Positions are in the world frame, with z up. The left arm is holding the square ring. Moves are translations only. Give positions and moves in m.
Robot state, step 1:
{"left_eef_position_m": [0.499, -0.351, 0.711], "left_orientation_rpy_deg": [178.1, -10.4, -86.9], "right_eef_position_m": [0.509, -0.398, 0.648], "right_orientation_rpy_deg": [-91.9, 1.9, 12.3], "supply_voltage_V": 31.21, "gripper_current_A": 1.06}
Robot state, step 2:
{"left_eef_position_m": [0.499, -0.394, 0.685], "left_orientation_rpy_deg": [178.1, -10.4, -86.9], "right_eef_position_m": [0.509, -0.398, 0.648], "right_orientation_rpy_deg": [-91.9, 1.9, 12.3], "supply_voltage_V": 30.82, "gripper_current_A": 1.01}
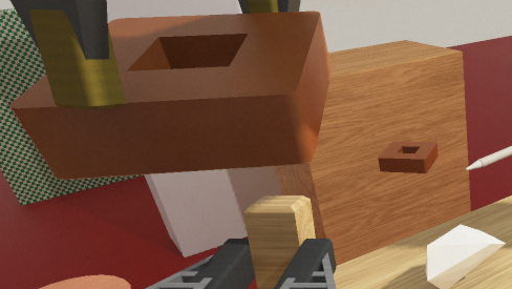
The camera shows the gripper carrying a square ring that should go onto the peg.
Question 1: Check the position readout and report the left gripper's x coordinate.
0.499 m
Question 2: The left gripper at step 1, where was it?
[0.499, -0.351, 0.711]
